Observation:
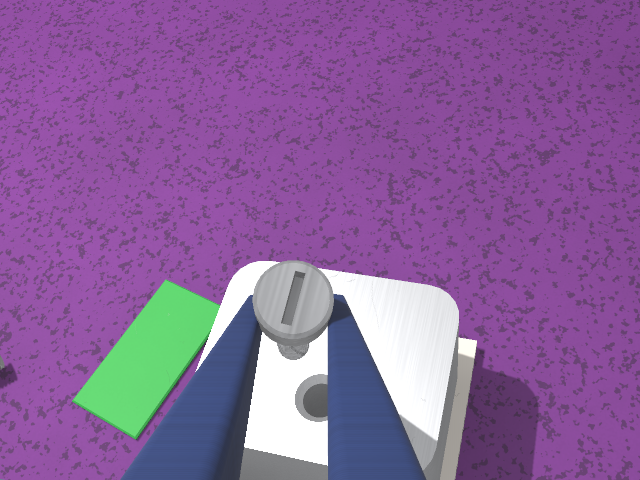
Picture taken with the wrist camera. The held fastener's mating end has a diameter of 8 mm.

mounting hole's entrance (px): x=319, y=397
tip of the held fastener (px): x=293, y=344
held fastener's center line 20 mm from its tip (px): x=293, y=327
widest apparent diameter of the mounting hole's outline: 36 px
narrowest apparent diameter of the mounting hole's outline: 33 px
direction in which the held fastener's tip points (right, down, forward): [-0.04, 0.32, 0.94]
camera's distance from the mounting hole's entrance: 19.2 cm
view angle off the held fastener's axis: 11°
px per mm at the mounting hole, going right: 3.9
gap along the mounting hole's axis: 15.2 mm
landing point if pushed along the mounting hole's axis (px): x=303, y=370
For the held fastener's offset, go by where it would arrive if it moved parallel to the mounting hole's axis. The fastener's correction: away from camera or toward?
Toward the camera.
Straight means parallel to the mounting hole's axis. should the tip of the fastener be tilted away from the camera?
no
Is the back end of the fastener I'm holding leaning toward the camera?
Yes.
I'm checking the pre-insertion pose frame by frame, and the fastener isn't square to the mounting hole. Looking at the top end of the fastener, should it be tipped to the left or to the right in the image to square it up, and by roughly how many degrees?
To the left, about 4°
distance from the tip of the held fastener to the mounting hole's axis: 8.8 mm
